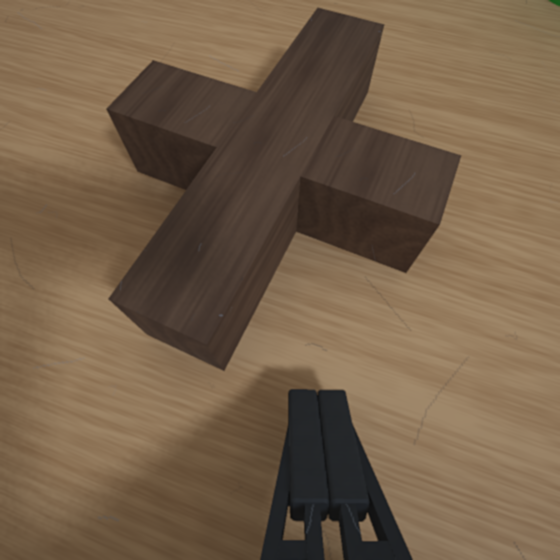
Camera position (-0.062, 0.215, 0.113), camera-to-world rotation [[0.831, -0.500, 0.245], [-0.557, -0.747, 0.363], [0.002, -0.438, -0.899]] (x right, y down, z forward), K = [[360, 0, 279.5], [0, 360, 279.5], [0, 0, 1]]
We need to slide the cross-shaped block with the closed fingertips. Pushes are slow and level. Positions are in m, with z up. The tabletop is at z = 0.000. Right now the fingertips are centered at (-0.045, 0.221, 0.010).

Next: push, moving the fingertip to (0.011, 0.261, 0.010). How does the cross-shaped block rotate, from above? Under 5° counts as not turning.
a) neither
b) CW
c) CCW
c

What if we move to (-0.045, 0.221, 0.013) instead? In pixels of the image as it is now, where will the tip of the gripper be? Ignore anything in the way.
(317, 396)
